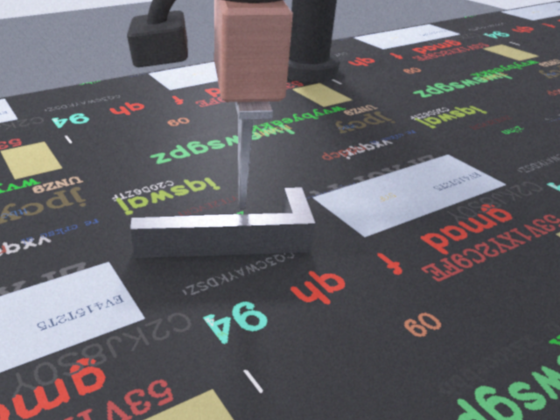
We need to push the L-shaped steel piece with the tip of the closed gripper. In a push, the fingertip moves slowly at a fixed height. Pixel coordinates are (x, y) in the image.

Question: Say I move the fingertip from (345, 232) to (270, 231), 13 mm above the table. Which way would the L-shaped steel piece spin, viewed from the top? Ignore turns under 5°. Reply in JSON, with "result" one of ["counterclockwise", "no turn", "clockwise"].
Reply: {"result": "no turn"}
